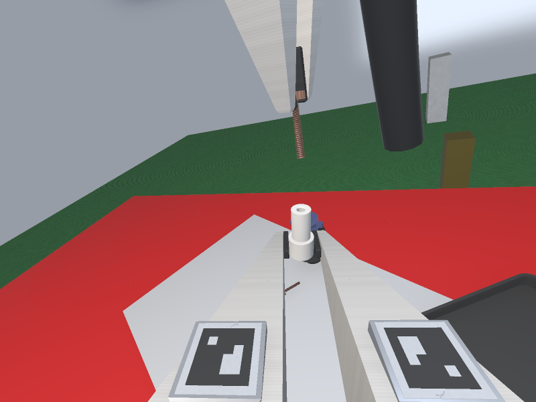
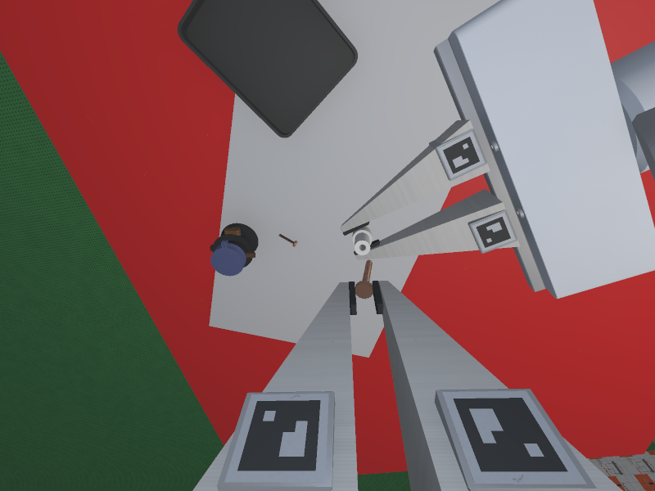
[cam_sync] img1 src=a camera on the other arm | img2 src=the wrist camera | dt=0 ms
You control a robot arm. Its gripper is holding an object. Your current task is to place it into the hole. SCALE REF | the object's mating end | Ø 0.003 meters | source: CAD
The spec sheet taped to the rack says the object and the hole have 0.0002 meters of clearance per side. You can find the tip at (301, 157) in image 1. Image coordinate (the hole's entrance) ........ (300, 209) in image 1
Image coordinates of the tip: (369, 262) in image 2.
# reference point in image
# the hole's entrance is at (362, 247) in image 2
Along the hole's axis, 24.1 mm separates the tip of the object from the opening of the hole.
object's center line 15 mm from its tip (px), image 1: (296, 113)
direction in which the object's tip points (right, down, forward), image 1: [0.16, 0.93, 0.34]
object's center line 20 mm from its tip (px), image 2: (364, 289)
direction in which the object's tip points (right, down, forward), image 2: [0.22, -0.47, 0.85]
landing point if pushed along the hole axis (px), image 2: (368, 245)
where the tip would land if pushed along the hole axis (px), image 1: (301, 213)
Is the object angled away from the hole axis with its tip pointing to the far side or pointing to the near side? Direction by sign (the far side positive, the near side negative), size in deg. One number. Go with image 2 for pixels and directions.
-9
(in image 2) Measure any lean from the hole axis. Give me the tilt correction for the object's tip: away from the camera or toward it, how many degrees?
Away from the camera, 9°
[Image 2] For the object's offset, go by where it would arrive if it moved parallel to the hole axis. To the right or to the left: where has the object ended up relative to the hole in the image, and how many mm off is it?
To the right, 3 mm
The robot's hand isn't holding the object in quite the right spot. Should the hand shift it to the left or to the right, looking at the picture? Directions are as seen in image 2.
It should shift it to the left.
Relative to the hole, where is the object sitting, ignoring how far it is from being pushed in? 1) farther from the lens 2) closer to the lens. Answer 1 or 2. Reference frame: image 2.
2
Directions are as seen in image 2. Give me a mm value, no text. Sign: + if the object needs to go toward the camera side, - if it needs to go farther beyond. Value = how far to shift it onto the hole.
-1
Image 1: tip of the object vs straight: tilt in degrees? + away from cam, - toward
-10°
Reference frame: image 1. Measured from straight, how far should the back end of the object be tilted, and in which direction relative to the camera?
10°, toward the camera
